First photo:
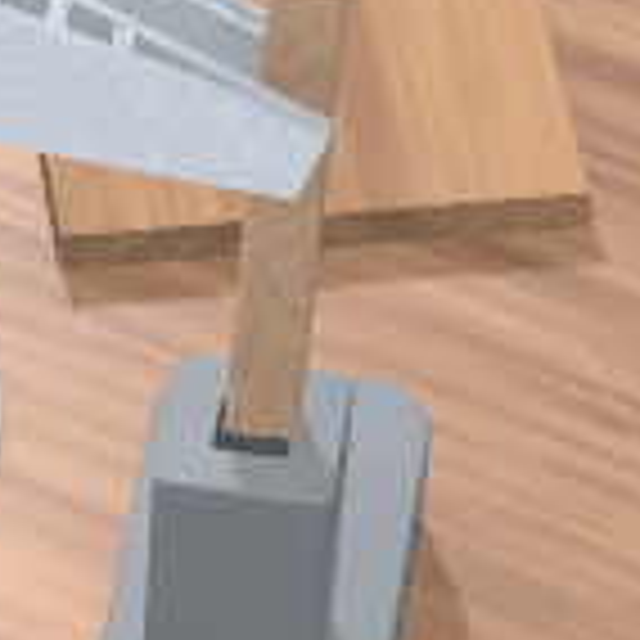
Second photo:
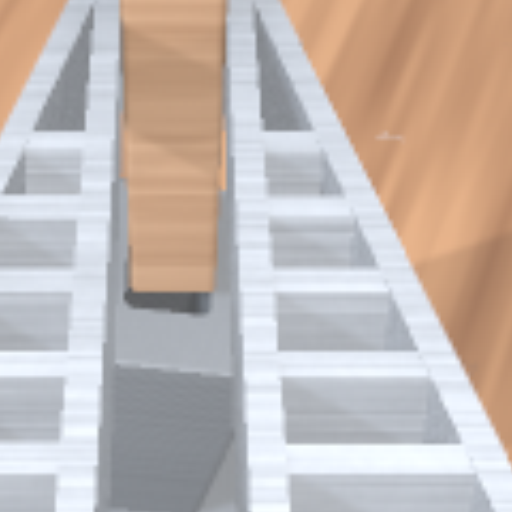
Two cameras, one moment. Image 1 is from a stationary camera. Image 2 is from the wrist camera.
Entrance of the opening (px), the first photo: [254, 426]
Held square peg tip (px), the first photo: [263, 413]
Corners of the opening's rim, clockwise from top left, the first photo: [222, 394], [297, 404], [286, 459], [210, 448]
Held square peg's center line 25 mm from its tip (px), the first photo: [281, 244]
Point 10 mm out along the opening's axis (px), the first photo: [259, 368]
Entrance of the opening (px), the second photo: [169, 271]
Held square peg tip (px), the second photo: [173, 253]
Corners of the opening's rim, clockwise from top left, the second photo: [129, 228], [213, 238], [210, 316], [123, 306]
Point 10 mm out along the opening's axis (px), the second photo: [183, 229]
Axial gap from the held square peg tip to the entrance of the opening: 2.5 mm
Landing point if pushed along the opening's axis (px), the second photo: [169, 264]
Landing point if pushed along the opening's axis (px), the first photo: [261, 427]

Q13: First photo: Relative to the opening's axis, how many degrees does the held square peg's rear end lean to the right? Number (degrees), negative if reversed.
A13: +1

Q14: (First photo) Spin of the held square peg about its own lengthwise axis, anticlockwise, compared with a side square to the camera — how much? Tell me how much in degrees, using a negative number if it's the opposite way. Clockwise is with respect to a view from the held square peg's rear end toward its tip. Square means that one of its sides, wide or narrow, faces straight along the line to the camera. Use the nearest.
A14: -2

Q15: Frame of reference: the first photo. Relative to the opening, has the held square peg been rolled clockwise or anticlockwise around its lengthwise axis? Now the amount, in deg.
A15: 3 degrees anticlockwise

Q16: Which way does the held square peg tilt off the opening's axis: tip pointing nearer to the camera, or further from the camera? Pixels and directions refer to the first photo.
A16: Nearer
